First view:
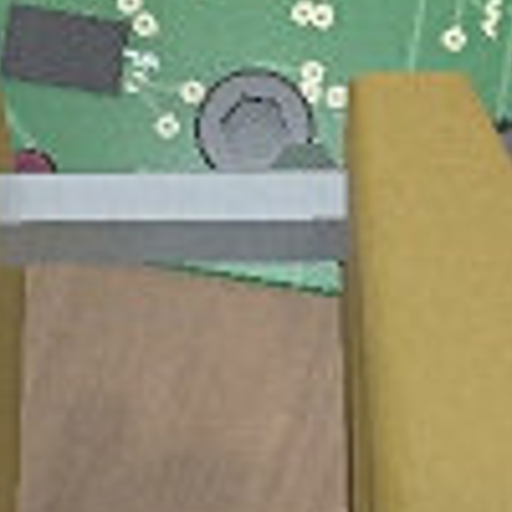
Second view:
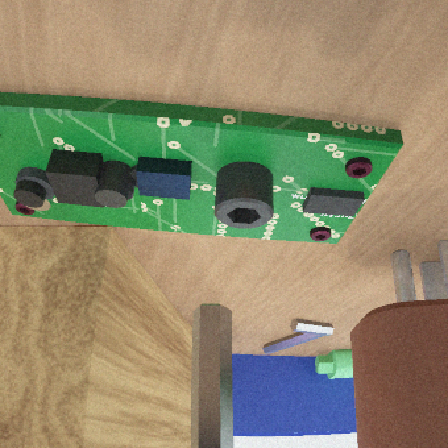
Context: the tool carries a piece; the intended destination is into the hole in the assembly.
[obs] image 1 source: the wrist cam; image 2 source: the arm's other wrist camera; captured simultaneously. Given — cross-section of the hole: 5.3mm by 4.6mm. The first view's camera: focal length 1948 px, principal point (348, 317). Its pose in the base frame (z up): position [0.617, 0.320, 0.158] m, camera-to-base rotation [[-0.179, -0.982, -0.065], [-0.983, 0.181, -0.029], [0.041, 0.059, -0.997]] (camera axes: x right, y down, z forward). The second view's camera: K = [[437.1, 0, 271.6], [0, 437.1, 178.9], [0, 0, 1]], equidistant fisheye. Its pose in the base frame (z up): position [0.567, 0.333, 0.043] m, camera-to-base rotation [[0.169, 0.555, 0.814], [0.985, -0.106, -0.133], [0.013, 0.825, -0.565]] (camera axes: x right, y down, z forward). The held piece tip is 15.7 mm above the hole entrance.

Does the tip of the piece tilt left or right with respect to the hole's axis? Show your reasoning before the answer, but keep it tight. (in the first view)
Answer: Tip at (305, 173)
30 mm back along its center line: (297, 202)
If it were straight, that would be at (316, 165)
The difference has a component of 19.0 px left
At about 19.3 px/mm, that's 19.0 / 19.3 = 1.0 mm
Its rear end leans asin(1.0 / 30) = 2° that way, so its tip points right
=> Right
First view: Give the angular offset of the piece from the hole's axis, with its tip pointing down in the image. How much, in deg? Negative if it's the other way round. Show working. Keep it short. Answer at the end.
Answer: Tip at (305, 173)
30 mm back along its center line: (297, 202)
If it were straight, that would be at (316, 165)
The difference has a component of 36.8 px down in the image
At about 19.34 px/mm, that's 36.8 / 19.34 = 1.9 mm
Its rear end leans asin(1.9 / 30) = 4° that way, so its tip points up in the image
=> -4
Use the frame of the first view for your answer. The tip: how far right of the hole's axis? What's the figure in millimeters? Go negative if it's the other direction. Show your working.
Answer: Tip at (305, 173), hole at (254, 128)
Gap along the axis ≈ 15.7 mm
Pushed straight in, it lands at (302, 176)
Its miss has a component of 47.2 px right
Scale that way ≈ 13.33 px/mm
Offset = 47.2 / 13.33 = 3.5 mm
=> 3.5
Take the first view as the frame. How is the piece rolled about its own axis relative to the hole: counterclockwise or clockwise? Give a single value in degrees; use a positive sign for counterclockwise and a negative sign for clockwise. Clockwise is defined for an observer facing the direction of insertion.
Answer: 10
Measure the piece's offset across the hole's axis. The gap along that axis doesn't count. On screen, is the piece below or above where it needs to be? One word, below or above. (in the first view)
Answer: below
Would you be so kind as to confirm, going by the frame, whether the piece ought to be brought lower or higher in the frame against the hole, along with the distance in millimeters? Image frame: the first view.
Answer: Higher, 3.6 mm
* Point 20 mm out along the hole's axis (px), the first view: (252, 116)
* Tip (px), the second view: (212, 308)
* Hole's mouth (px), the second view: (243, 216)
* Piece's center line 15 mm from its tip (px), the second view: (211, 426)
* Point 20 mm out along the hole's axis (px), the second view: (241, 348)
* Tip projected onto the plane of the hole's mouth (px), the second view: (217, 203)
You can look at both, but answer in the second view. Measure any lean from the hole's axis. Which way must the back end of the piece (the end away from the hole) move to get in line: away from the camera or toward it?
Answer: Away from the camera
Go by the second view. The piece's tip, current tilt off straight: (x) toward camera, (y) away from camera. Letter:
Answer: y
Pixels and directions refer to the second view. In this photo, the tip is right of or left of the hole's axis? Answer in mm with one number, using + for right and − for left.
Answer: -3.9
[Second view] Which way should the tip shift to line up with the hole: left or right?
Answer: Right
